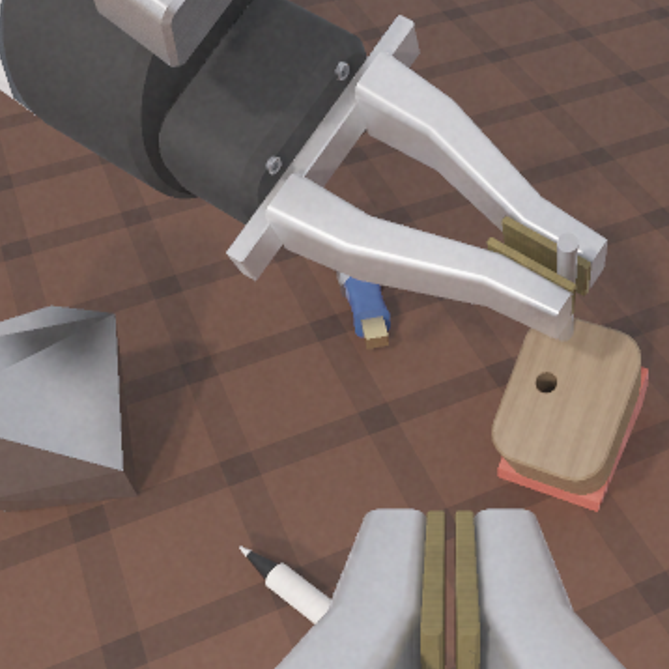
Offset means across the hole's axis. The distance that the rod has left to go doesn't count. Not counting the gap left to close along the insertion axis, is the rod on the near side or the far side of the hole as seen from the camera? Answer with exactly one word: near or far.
far
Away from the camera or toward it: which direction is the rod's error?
Away from the camera.
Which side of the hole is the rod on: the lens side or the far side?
the far side
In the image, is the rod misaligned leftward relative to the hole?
No
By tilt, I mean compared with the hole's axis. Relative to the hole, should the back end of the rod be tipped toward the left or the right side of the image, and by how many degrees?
Toward the left side, 5.8 degrees
